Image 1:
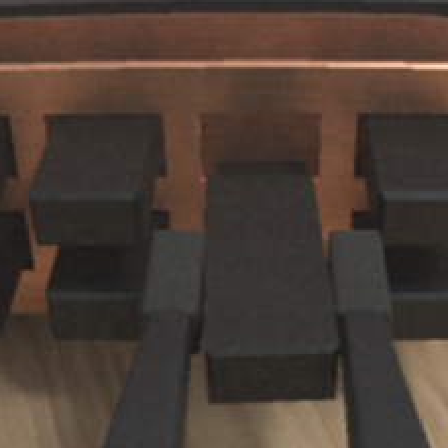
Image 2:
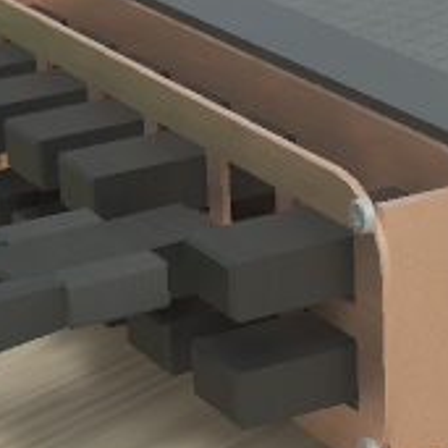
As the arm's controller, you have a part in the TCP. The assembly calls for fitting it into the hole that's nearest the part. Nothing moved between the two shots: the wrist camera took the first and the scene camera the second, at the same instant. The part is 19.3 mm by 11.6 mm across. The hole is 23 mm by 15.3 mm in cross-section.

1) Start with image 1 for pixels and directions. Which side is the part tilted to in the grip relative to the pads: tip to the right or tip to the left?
left

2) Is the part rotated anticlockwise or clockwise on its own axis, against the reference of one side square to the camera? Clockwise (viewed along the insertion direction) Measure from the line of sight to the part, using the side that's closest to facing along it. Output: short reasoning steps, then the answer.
Across its tip, its midline runs from (211, 200) to (305, 197)
Square to the camera, that would run from (211, 202) to (305, 195)
So it's rolled about 3° clockwise
=> clockwise

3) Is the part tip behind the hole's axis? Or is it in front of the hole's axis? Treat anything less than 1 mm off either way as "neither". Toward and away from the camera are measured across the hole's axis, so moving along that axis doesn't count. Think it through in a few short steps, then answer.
Image 1: tip at (258, 198), hole at (260, 148)
Image 2: tip at (208, 241), hole at (249, 207)
Let g be the gap along the axis, d the offset away from image 1's camera, and s the offset to the right in image 1
s ≈ -0.2 mm
In image 1 it looks 9.4 mm out along the axis: 0.51 g + 0.86 d = 9.4
In image 2 it looks 9.4 mm out along the axis: 0.9 g + 0.17 d - 0.4 s = 9.4
Solving: g = 9.3 mm, d = 5.4 mm
=> behind
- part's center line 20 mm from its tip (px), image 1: (263, 264)
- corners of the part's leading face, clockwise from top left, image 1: (210, 178), (305, 175), (304, 218), (212, 221)
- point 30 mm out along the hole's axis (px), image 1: (259, 241)
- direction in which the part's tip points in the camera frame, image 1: [-0.05, -0.57, 0.82]
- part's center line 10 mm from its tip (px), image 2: (165, 253)
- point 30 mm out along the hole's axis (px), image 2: (114, 238)
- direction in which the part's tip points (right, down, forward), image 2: [0.89, -0.23, 0.40]
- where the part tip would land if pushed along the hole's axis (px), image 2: (249, 232)
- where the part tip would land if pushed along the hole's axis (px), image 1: (258, 172)
